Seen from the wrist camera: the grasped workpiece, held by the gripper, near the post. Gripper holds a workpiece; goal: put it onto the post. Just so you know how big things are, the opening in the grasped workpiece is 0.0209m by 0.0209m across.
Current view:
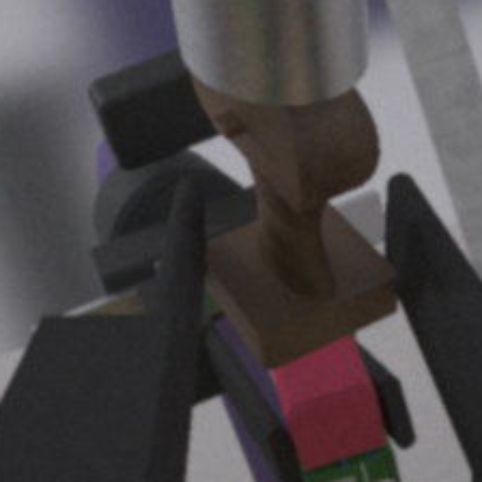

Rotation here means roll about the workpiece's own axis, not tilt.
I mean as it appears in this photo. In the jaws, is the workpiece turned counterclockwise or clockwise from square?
Counterclockwise
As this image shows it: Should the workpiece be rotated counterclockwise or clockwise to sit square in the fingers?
Clockwise
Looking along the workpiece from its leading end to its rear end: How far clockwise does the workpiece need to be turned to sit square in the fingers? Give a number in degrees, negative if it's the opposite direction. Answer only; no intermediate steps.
-26
